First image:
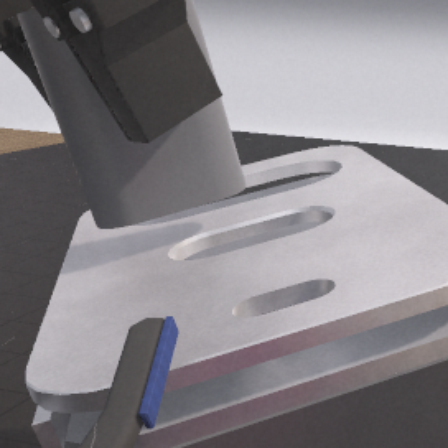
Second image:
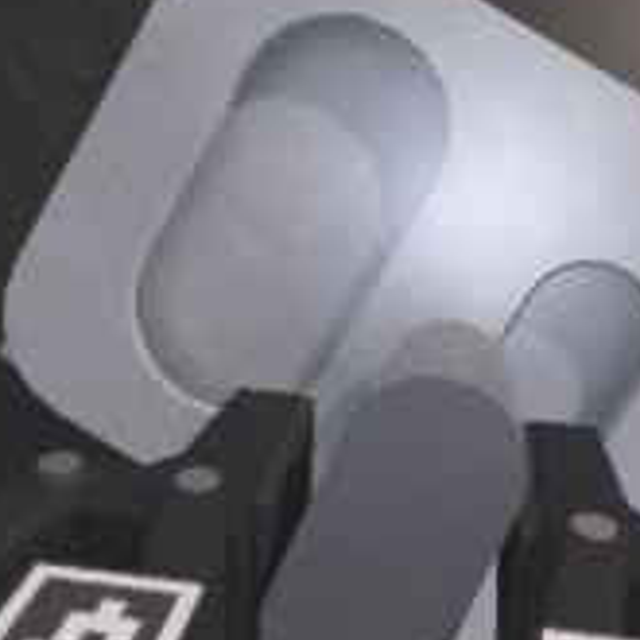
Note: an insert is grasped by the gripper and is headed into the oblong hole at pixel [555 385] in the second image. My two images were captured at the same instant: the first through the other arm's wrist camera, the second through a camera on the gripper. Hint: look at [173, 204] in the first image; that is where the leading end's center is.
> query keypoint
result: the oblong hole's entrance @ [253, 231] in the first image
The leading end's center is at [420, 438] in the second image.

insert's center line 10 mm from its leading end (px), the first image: [161, 168]
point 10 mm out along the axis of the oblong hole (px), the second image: [560, 396]
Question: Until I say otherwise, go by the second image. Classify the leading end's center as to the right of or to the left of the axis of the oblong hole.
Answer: left
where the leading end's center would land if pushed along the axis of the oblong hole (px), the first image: [183, 235]
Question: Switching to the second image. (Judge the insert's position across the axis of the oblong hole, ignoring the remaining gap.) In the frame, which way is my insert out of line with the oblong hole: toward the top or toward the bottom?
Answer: bottom
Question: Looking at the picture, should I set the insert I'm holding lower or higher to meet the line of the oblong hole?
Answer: higher
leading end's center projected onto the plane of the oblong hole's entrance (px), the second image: [423, 426]
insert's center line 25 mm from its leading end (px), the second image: [409, 481]
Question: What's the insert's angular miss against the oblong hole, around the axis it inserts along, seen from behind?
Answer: 6.2 degrees counterclockwise
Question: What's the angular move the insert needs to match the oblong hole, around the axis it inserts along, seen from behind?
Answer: 6.2 degrees clockwise
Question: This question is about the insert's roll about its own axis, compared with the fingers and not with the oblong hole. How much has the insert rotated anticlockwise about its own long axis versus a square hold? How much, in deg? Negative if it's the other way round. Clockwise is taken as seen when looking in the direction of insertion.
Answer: -19.6
